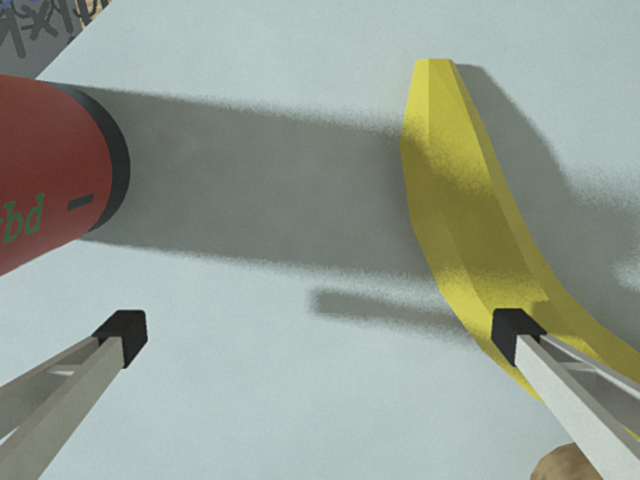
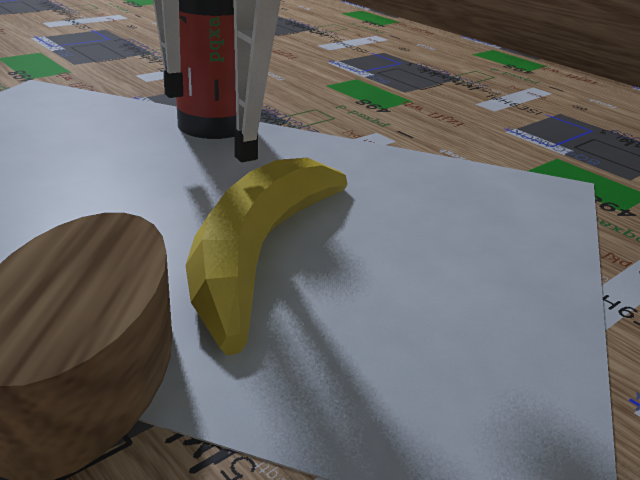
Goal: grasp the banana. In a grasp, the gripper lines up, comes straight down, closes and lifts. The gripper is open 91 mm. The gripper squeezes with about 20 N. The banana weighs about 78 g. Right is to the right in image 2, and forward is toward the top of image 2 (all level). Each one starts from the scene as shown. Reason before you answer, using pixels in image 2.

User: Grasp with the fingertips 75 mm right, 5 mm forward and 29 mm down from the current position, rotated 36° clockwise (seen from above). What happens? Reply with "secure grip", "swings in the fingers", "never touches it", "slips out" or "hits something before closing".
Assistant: Open fingertips: (333, 213) and (342, 145)
Their height above the table: 9 mm
Way in: clear.
The fingers overlap it by 8 mm from their tips.
They meet a corner or a slope.
That's too steep for friction to hold.
Answer: slips out

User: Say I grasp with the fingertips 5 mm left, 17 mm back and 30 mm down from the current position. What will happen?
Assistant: Open fingertips: (165, 155) and (229, 224)
Their height above the table: 8 mm
Way in: a finger hits the banana at (243, 193).
Answer: A finger hits the banana on the way in.
